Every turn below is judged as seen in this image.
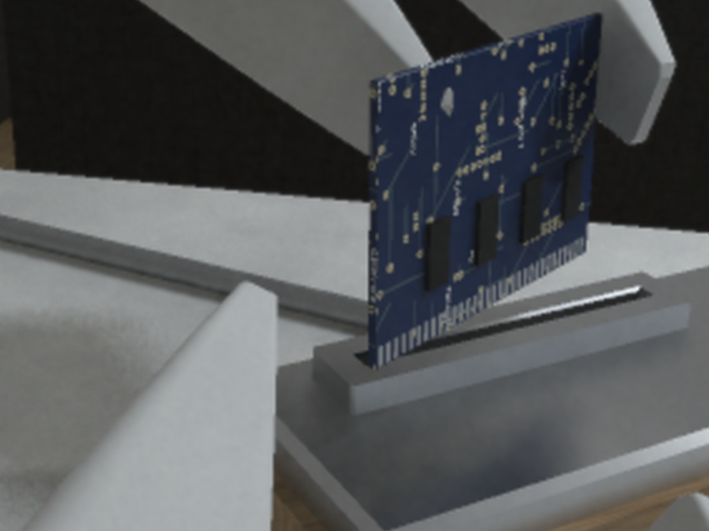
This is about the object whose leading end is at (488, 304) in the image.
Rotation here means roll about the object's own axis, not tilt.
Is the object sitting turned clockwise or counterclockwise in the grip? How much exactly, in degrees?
21° counterclockwise
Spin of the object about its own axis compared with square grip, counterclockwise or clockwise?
Counterclockwise
